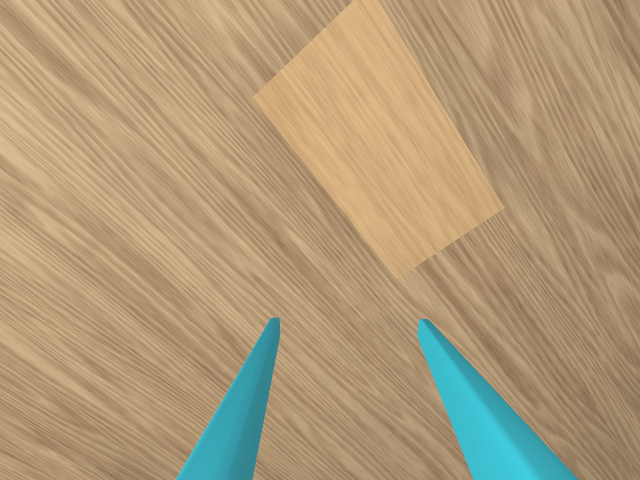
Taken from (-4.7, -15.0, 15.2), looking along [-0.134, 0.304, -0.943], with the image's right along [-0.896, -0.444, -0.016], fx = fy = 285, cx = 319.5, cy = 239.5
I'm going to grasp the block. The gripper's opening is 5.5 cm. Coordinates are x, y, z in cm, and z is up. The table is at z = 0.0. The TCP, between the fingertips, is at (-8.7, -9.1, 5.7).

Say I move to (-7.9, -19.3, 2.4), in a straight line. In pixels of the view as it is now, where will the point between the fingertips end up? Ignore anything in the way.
(448, 74)

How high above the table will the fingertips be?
2.4 cm

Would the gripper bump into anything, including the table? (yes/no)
yes
